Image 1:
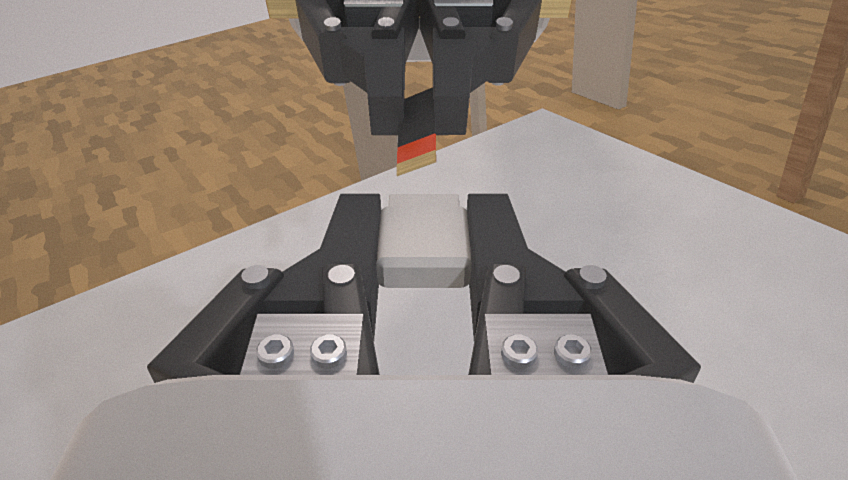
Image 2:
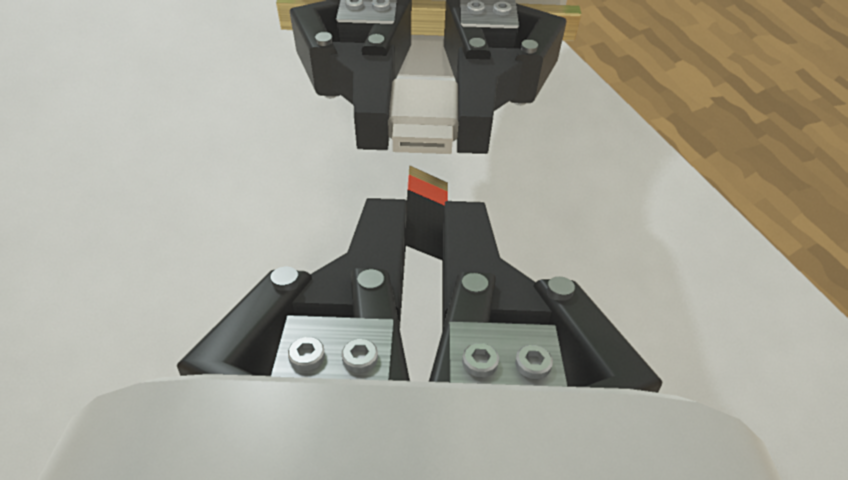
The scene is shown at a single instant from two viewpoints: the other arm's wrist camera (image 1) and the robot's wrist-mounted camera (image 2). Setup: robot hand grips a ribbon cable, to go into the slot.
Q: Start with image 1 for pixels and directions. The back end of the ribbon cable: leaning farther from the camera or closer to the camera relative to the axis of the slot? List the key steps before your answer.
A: Tip at (416, 169)
20 mm back along its center line: (416, 115)
If it were straight, that would be at (416, 127)
The difference has a component of 12.0 px closer to the camera
At about 3.36 px/mm, that's 12.0 / 3.36 = 3.6 mm
Its back end leans asin(3.6 / 20) = 10° that way, so its tip points farther from the camera
=> Closer
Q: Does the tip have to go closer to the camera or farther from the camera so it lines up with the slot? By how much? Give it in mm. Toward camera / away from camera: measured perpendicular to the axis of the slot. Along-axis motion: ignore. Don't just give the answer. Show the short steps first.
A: Image 1: tip at (416, 169), slot at (424, 203)
Image 2: tip at (428, 174), slot at (422, 145)
Let g be the gap along the axis, d the offset away from image 1's camera, and s the offset to the right in image 1
s ≈ -1.9 mm
In image 1 it looks 8.4 mm out along the axis: 0.6 g - 0.8 d - 0.01 s = 8.4
In image 2 it looks 6.9 mm out along the axis: 0.67 g + 0.74 d + 0.02 s = 6.9
Solving: g = 12.0 mm, d = -1.5 mm
=> Farther, 1.5 mm
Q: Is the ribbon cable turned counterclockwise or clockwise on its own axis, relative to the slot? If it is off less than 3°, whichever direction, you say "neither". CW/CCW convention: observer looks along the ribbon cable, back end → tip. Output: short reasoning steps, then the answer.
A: Across its tip, its midline runs from (396, 175) to (435, 161)
Matched to the slot, that would run from (394, 169) to (437, 168)
So it's rolled about 26° clockwise
=> Clockwise
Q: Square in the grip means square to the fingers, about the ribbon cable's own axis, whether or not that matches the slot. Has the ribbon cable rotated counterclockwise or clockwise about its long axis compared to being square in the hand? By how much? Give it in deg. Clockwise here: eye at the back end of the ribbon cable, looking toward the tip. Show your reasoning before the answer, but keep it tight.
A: Across its tip, its midline runs from (396, 175) to (435, 161)
Square in the fingers, that would run from (394, 169) to (437, 168)
So it's rolled about 26° clockwise
=> Clockwise, 26°
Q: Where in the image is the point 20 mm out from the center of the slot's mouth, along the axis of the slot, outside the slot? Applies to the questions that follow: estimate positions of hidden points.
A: (424, 156)
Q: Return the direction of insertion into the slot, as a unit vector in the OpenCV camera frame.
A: [0.00, 0.65, -0.76]
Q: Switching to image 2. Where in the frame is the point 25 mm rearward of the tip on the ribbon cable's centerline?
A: (426, 240)
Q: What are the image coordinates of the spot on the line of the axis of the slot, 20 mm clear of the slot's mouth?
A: (419, 201)
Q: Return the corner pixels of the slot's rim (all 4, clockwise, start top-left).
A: (400, 142), (444, 144), (444, 148), (400, 146)
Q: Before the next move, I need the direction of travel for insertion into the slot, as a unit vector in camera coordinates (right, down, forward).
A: [0.03, -0.78, 0.63]
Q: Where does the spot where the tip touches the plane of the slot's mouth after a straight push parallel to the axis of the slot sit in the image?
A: (429, 141)
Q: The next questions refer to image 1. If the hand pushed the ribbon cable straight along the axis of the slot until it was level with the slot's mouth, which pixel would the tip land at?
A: (415, 198)
